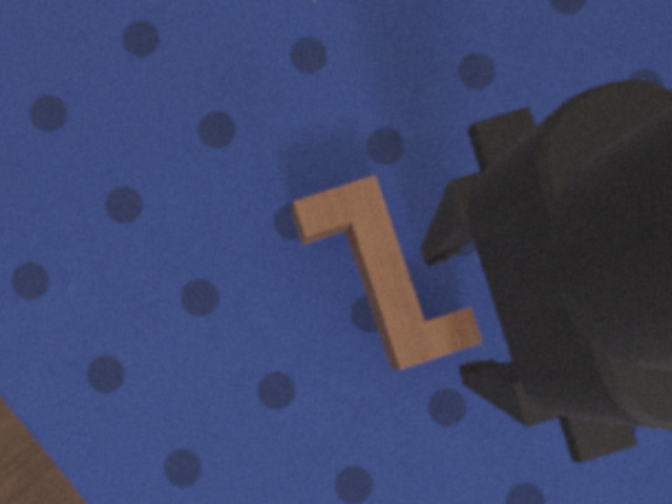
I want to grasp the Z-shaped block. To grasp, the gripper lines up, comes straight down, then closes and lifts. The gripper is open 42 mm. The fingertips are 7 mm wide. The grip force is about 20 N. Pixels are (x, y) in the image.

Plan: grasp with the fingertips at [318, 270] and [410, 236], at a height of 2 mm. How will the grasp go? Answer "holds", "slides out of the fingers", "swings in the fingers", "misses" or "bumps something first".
holds
